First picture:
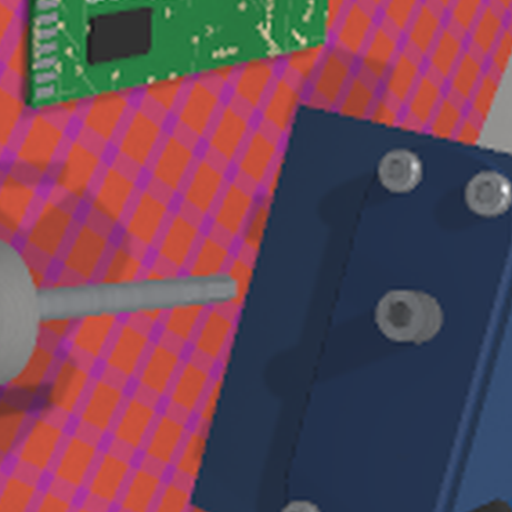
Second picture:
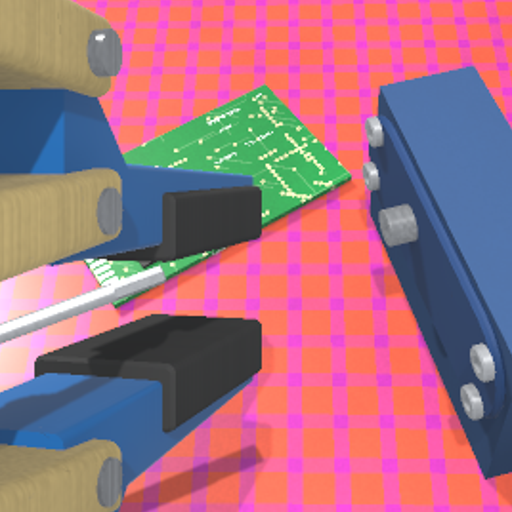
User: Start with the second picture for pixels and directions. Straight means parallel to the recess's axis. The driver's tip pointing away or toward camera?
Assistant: away
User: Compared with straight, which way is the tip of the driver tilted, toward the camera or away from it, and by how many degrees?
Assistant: Away from the camera, 4.5°
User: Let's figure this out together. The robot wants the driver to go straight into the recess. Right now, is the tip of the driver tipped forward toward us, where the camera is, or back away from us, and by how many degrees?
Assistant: Back away from us, 4.5 degrees.
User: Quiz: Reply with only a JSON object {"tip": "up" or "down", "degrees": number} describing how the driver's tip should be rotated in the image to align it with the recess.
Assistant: {"tip": "down", "degrees": 6.8}
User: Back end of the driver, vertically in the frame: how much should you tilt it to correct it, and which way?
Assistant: 6.8°, up
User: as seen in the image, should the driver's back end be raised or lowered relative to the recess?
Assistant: it should be raised.
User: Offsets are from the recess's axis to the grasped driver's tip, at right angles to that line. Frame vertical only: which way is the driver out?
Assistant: Toward the top
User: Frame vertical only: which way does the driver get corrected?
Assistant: Toward the bottom
